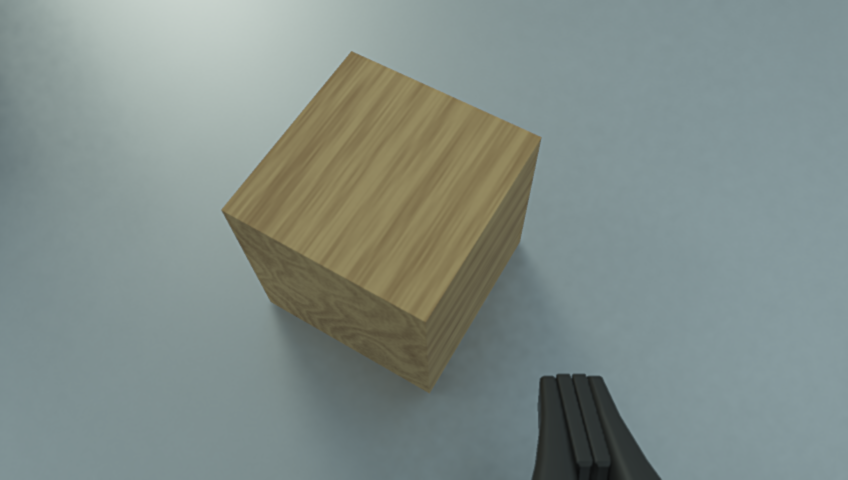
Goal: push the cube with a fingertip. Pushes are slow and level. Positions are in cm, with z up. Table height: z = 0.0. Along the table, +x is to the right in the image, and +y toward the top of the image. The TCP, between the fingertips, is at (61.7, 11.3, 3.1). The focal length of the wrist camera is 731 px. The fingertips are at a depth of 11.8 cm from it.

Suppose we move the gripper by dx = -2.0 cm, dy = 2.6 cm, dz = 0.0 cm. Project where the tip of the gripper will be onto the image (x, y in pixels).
(443, 244)

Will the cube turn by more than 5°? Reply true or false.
false
